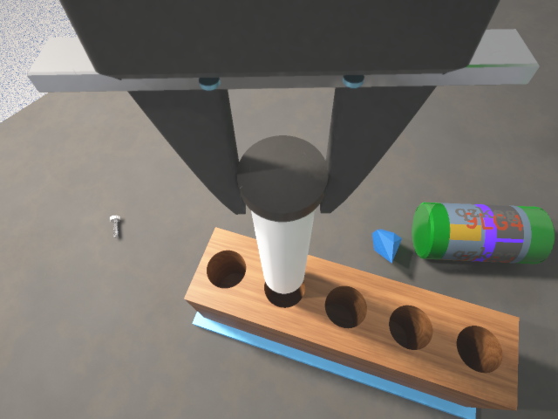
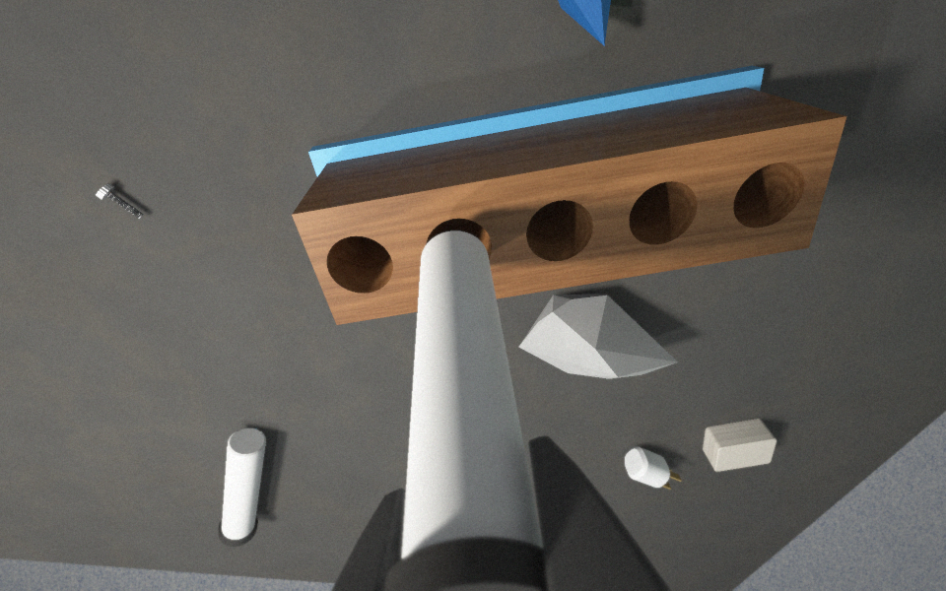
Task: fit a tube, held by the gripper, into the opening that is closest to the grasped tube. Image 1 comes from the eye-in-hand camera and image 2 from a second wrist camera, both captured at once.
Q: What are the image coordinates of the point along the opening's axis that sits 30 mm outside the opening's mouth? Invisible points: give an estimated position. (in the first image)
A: (284, 274)

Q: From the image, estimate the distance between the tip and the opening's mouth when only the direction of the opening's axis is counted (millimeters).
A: 17 mm

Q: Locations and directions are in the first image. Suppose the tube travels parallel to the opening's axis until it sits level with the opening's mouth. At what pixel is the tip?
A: (284, 281)

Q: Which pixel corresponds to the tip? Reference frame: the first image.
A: (284, 273)

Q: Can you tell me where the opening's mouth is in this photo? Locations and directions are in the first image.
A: (284, 287)

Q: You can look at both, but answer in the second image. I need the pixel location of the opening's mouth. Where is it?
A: (458, 249)

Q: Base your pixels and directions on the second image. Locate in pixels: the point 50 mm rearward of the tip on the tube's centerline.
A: (459, 341)

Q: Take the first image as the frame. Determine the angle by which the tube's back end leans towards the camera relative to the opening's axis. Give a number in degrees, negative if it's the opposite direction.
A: +1

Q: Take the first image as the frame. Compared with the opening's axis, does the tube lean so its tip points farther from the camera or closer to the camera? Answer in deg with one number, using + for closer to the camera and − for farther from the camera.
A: -1

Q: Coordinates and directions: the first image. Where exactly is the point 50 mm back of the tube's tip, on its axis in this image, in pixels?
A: (283, 247)

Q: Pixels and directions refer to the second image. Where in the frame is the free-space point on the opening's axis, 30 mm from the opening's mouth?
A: (461, 285)

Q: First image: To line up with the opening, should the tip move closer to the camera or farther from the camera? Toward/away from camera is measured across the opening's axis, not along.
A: closer

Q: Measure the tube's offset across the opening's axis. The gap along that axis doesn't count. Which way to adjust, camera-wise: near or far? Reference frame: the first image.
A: Near.

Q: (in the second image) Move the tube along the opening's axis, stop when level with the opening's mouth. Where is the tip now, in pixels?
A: (453, 241)

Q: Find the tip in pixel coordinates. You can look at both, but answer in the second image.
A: (454, 260)

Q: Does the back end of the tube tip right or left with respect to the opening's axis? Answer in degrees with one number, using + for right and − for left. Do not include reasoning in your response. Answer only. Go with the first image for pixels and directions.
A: 0

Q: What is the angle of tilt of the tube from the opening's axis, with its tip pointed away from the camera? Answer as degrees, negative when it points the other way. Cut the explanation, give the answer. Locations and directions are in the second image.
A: -1
